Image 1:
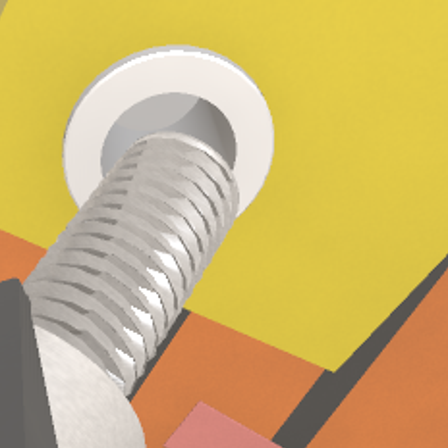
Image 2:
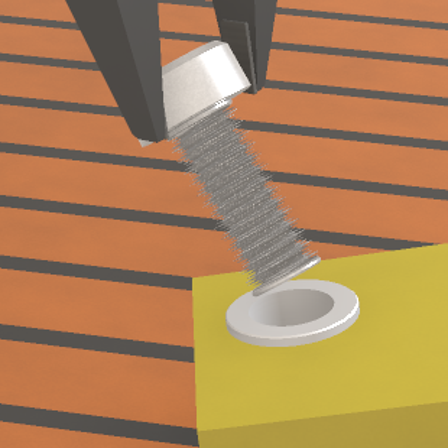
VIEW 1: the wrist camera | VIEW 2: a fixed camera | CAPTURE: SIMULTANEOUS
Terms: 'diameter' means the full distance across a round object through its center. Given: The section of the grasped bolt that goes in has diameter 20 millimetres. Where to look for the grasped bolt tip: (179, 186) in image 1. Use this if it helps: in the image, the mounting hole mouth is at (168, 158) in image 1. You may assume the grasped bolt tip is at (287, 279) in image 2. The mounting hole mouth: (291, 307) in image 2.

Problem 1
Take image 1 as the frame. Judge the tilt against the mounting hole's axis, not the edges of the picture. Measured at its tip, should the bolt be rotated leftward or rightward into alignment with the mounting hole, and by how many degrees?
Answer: Leftward, 30°

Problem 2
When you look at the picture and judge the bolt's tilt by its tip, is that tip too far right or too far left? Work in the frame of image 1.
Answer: The tip is too far right.
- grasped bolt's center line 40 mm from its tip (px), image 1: (56, 366)
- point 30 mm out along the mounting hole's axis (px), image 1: (193, 263)
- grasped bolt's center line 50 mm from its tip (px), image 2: (190, 106)
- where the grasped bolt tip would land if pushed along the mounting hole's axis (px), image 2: (291, 308)
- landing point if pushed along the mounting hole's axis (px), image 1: (173, 160)

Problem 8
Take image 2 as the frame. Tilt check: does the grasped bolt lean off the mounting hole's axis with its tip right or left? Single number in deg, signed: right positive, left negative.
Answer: 21

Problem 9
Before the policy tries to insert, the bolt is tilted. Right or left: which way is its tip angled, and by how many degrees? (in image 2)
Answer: Right, 21 degrees

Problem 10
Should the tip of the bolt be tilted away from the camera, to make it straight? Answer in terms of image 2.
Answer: Yes

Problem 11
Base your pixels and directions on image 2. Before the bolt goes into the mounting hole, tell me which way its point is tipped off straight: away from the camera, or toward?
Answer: Toward
